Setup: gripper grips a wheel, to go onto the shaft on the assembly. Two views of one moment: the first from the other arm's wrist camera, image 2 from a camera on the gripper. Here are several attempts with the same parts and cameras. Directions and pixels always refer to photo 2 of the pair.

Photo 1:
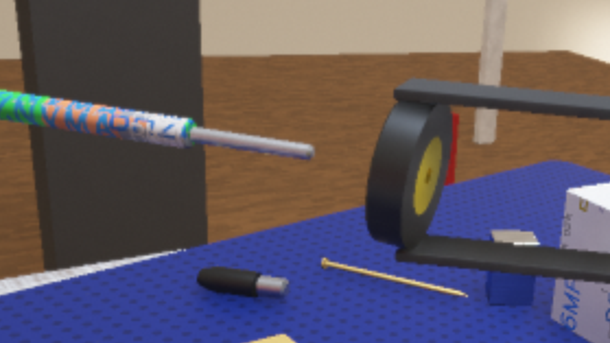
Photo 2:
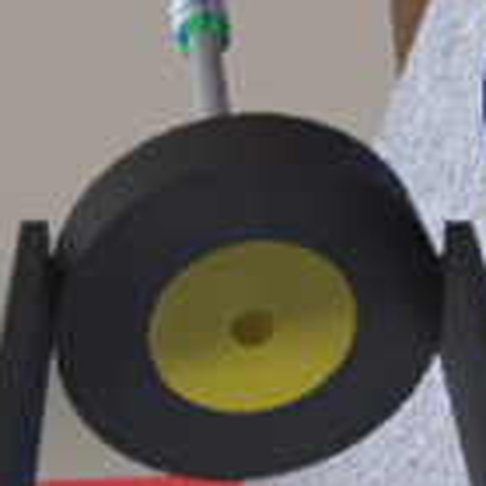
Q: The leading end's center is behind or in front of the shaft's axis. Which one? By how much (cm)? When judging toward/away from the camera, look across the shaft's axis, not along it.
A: behind, 0.2 cm
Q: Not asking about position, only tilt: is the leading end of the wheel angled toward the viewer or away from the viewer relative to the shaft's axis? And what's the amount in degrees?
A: toward, 3 degrees
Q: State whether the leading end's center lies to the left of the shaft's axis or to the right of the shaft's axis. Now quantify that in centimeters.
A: 0.0 cm
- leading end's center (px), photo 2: (237, 273)
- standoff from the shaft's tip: 2.6 cm

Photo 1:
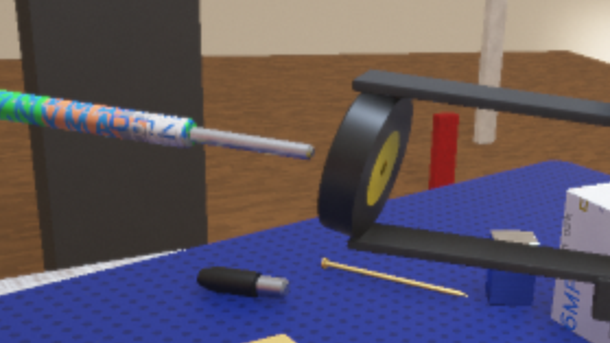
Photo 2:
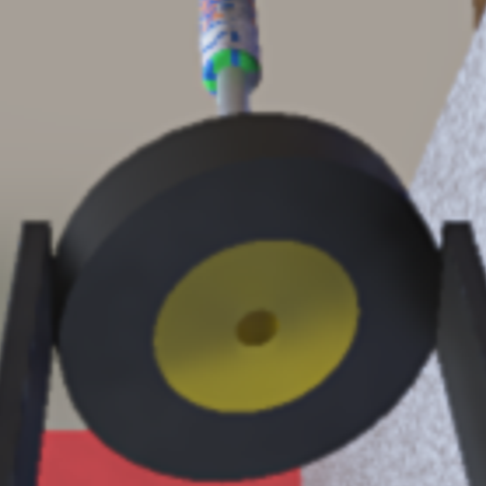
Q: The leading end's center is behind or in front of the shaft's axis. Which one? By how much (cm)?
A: 0.0 cm
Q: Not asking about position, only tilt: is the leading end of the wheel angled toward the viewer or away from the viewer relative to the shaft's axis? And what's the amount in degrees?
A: toward, 1 degree
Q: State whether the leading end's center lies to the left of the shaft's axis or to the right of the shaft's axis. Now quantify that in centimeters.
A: left, 0.1 cm
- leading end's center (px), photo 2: (235, 273)
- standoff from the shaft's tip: 1.2 cm
